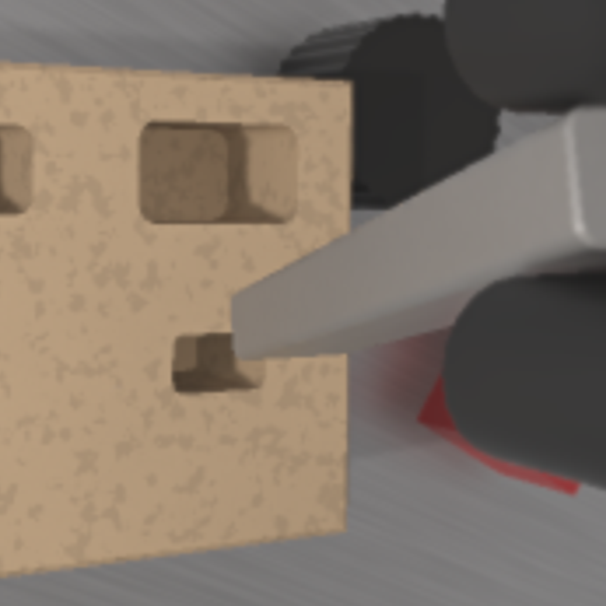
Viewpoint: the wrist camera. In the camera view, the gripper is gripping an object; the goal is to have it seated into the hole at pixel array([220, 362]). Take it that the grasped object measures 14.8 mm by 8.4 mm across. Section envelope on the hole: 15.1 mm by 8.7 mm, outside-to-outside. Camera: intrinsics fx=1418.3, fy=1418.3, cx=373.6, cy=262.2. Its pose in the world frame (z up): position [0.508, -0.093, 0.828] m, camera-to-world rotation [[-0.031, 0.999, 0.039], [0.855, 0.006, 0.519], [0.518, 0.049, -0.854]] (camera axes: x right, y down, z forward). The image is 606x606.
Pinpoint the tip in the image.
(291, 323)

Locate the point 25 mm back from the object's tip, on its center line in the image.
(351, 300)

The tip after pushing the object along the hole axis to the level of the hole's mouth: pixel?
(165, 300)

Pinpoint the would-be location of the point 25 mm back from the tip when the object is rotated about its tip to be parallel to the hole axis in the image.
(401, 343)

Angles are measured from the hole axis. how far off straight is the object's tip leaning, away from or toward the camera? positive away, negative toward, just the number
+15.2°

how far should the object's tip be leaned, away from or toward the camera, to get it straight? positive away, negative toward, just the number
-15.2°

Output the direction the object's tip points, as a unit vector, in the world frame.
[0.18, 0.23, -0.96]

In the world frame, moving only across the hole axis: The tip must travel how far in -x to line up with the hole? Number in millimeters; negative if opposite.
-9

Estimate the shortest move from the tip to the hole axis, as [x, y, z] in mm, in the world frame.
[9.2, 8.8, 0.0]

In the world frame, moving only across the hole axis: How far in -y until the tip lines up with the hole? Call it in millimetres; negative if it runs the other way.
-9

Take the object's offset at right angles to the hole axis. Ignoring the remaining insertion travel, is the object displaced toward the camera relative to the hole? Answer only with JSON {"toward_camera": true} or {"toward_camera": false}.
{"toward_camera": true}

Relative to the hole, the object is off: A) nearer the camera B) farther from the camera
A

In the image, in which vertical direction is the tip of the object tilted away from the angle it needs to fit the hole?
Down
